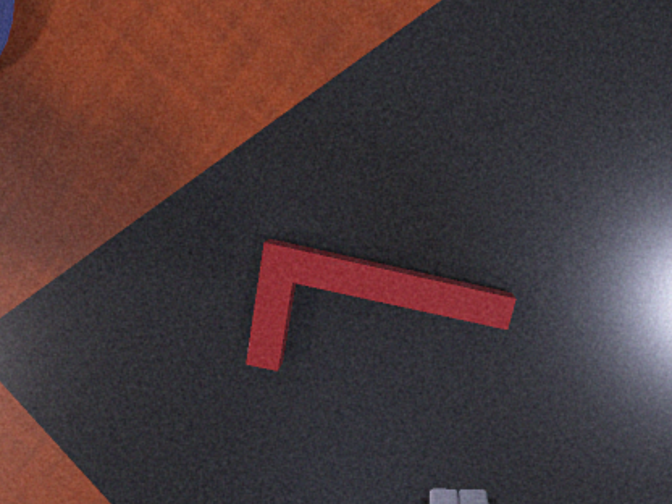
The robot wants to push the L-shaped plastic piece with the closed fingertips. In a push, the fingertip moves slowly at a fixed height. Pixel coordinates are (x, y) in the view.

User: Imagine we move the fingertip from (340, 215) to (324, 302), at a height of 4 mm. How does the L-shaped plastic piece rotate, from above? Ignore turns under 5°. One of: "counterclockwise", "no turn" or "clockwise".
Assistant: counterclockwise
